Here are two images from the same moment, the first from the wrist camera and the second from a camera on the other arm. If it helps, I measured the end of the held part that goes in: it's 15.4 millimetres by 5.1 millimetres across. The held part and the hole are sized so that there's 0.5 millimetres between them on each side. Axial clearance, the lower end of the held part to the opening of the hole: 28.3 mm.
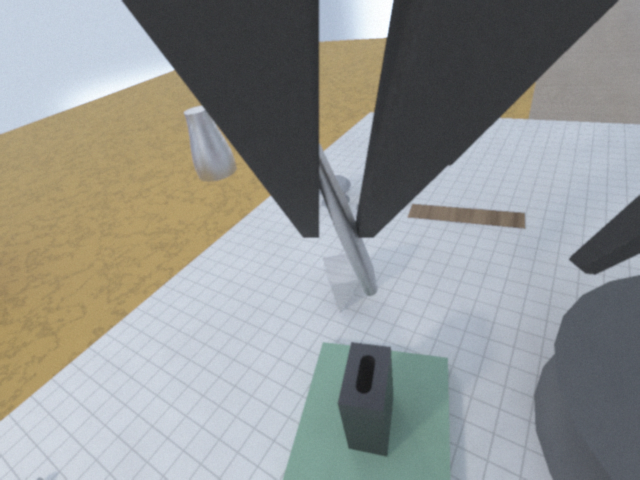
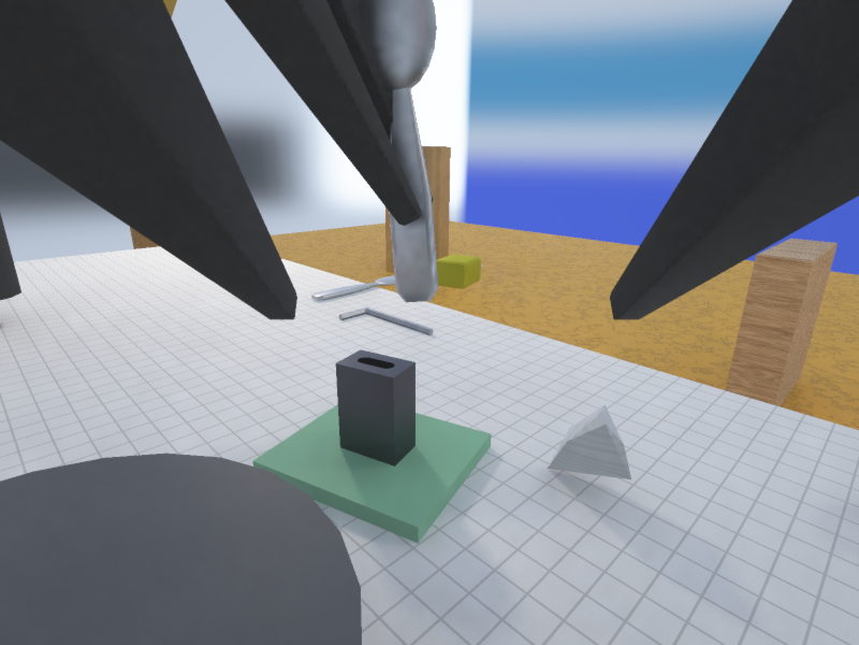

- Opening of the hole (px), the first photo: (365, 373)
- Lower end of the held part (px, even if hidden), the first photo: (371, 285)
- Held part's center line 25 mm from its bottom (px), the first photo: (352, 241)
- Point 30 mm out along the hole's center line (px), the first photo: (358, 323)
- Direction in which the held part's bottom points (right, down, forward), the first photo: [0.34, 0.65, 0.68]
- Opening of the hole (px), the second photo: (375, 362)
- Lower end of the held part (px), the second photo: (418, 301)
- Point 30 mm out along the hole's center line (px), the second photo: (373, 288)
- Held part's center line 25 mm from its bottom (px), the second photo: (412, 230)
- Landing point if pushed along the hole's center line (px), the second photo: (417, 374)
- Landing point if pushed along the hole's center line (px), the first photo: (375, 332)
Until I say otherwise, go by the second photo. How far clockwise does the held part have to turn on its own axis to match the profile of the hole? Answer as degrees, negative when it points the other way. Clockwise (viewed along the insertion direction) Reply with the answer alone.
15
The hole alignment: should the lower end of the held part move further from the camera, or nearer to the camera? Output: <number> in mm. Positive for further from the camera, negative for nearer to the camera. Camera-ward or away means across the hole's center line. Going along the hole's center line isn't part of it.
11
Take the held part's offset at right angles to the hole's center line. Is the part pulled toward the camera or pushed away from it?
pulled
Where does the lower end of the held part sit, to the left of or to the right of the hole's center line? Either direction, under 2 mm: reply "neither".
Right
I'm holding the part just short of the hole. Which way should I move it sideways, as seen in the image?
Left.
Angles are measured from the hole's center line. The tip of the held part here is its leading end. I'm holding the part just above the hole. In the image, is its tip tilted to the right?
Yes
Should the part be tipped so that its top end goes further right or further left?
right
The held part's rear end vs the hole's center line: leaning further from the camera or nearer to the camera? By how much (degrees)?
13° further
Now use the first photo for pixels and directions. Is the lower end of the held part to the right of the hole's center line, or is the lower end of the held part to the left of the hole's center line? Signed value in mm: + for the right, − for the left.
6
